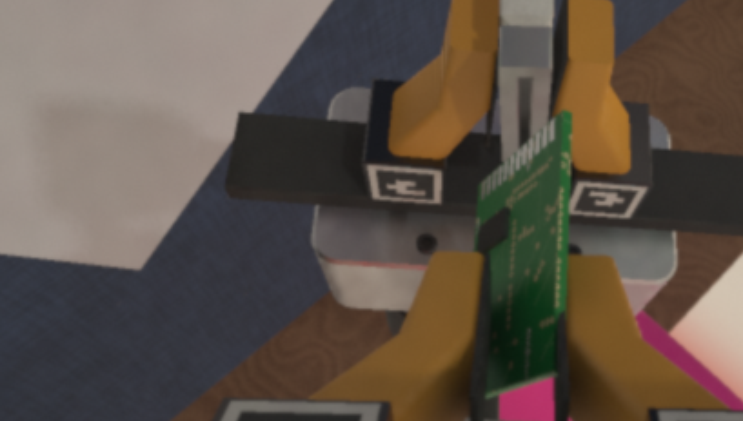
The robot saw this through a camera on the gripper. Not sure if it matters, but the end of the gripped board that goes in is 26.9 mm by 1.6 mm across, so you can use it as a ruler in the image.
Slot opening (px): (524, 122)
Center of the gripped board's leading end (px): (521, 151)
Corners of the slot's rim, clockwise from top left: (518, 78), (531, 78), (528, 158), (518, 157)
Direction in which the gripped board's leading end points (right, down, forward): [0.05, -0.93, 0.35]
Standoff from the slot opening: 7.9 mm
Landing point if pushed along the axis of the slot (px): (522, 106)
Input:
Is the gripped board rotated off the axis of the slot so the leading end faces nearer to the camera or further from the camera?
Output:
Further
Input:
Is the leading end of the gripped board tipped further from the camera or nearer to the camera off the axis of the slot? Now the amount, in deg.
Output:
5.3° further
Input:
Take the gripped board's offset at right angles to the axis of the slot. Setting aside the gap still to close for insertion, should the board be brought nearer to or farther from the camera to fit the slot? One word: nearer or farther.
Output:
farther
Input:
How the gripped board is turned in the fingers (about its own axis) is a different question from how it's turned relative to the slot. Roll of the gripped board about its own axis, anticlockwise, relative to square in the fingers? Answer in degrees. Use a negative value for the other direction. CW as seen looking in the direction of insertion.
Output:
-29.4
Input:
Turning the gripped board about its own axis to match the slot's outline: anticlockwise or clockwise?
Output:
Anticlockwise
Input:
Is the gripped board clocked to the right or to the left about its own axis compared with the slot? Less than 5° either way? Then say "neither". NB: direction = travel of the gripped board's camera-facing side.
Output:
Right
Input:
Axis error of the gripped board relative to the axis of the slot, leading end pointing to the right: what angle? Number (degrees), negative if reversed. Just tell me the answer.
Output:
1.8
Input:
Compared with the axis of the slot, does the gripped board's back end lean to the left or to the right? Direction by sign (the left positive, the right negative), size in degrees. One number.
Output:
1.8
